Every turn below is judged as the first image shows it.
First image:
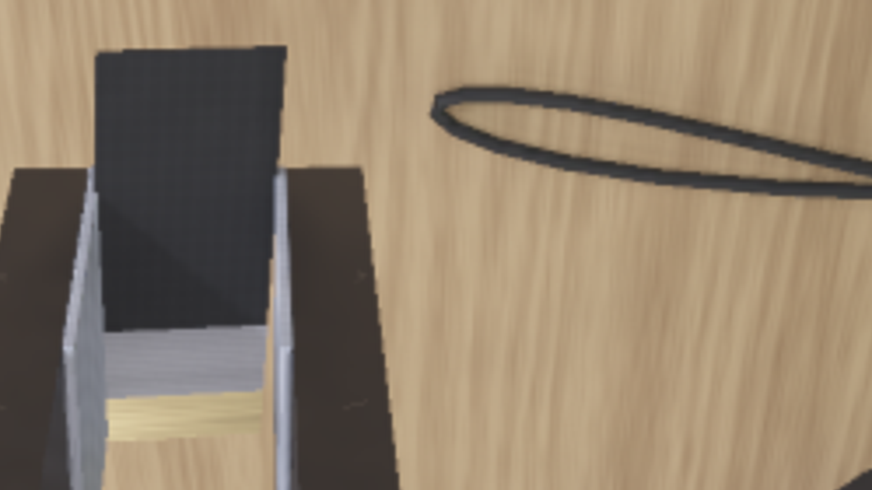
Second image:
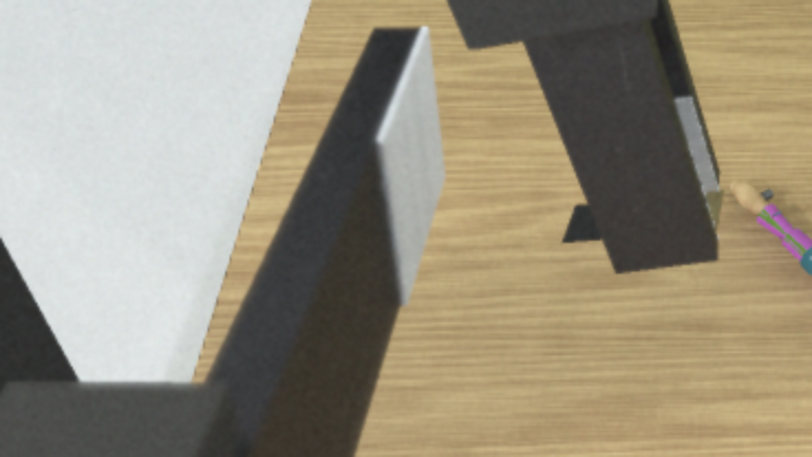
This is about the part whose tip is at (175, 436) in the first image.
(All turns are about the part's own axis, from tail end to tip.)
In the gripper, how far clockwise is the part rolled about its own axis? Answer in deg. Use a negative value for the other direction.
-11
